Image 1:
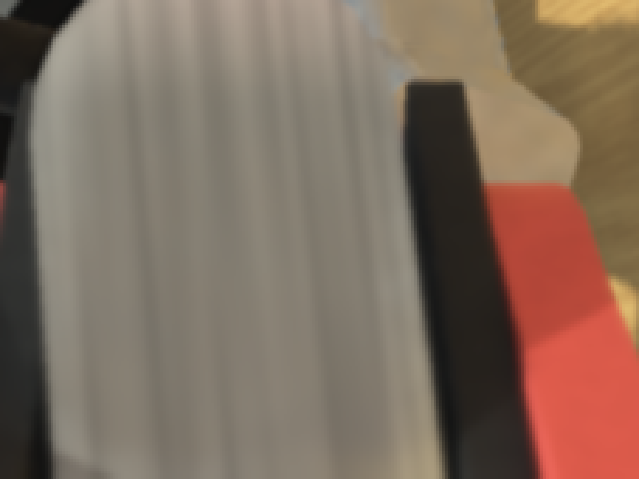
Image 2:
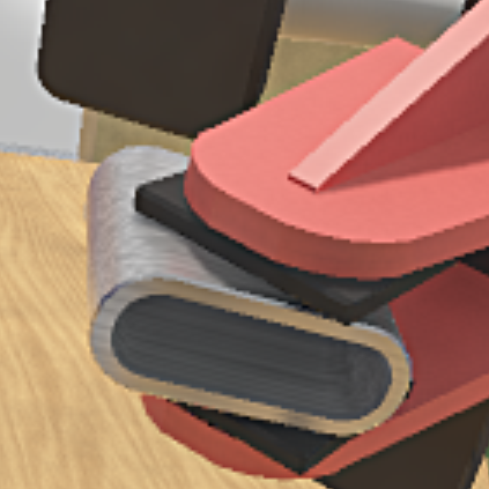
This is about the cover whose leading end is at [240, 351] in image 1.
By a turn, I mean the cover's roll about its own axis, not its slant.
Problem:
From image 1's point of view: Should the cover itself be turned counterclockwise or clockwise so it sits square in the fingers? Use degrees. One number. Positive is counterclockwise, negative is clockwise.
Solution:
-6
